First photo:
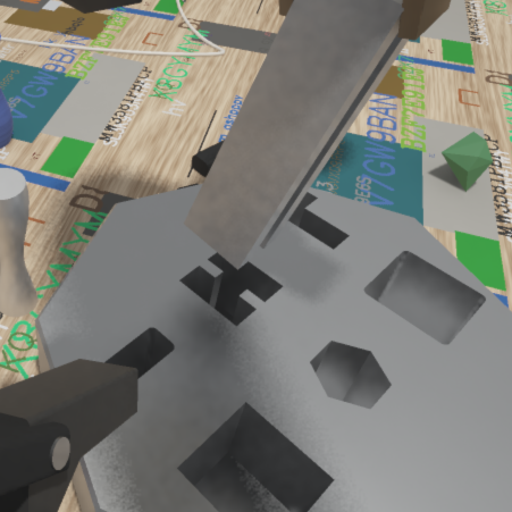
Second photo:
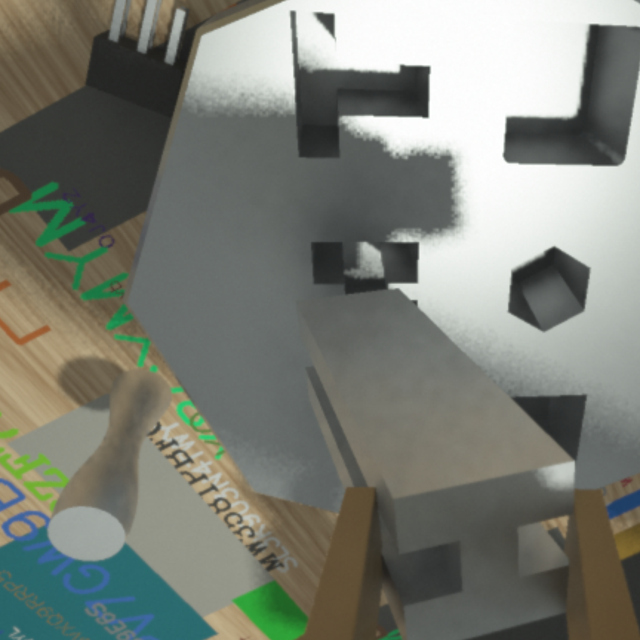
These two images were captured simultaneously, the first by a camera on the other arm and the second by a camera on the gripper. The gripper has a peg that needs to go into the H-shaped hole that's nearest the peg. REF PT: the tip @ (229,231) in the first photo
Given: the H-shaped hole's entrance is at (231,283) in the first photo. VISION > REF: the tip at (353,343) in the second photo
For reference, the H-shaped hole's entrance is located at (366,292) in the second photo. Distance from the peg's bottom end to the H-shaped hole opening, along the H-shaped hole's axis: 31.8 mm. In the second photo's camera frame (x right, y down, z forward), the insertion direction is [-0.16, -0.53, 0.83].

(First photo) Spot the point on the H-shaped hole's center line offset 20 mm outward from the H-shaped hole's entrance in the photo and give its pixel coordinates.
(238,254)
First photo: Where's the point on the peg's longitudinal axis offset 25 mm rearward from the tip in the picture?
(253,190)
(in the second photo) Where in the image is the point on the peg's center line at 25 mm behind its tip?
(371,372)
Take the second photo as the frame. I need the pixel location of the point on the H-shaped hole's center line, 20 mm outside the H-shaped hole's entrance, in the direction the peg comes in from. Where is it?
(369,318)
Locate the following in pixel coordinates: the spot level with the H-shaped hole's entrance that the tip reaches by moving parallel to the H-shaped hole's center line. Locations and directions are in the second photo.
(350,299)
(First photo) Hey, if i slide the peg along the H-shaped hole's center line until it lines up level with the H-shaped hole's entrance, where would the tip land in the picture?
(218,279)
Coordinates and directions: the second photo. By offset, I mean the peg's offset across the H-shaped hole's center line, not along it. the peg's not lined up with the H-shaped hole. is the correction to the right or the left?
to the right
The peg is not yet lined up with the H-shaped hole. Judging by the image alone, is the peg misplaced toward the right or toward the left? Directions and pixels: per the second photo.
Toward the left
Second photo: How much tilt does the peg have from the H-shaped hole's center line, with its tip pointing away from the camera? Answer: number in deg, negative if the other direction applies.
+8
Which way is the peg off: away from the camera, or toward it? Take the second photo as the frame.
away
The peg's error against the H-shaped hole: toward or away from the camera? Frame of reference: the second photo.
Away
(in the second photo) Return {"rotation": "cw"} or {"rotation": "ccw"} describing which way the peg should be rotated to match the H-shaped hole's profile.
{"rotation": "cw"}
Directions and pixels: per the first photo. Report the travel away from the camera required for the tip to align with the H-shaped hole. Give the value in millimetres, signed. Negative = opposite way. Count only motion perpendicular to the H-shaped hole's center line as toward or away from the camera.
0
